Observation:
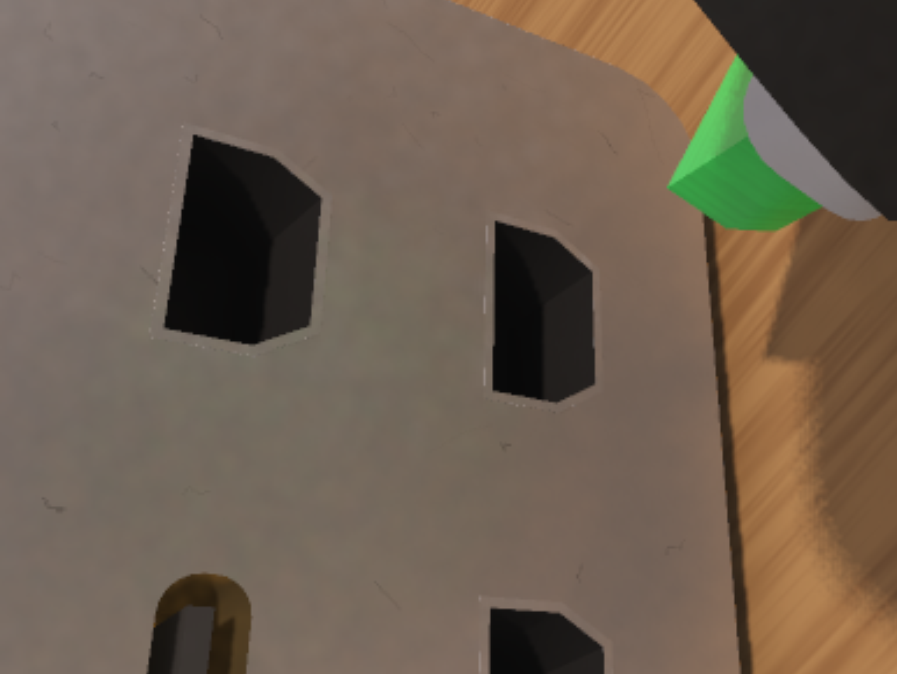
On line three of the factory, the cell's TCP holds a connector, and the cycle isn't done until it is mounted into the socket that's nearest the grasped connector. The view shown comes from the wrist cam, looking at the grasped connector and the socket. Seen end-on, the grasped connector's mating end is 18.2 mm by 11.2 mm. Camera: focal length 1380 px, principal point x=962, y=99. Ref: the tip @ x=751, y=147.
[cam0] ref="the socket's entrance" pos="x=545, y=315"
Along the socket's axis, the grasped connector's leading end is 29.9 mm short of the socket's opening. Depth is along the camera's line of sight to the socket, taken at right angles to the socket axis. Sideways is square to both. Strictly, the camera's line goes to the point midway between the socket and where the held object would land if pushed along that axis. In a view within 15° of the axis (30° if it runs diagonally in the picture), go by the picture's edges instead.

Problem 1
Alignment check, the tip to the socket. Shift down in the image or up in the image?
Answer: down
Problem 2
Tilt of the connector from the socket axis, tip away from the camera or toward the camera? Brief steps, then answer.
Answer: If it were straight, the connector would be seen about 53° from end-on
It's seen about 37° from end-on
Its rear end leans 53 - 37 = 16° toward the camera, so its tip points away from the camera
Answer: away
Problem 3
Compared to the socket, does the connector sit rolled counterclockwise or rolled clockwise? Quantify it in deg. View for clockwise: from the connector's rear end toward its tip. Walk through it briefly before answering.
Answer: Across its tip, its midline runs from x=704, y=113 to x=797, y=180
Matched to the socket, that would run from x=699, y=134 to x=801, y=160
So it's rolled about 23° clockwise
Answer: clockwise, 23°
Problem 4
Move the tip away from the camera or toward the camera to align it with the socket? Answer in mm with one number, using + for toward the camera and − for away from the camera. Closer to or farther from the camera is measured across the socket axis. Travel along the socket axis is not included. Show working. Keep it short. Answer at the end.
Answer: Tip at x=751, y=147, socket at x=545, y=315
Gap along the axis ≈ 29.9 mm
Pushed straight in, it lands at x=565, y=276
Its miss has a component of 39.1 px away from the camera
Scale that way ≈ 7.38 px/mm
Offset = 39.1 / 7.38 = 5.3 mm
Answer: 5.3
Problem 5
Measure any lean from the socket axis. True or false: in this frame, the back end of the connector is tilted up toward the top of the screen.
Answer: False
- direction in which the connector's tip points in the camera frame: [-0.63, 0.35, 0.70]
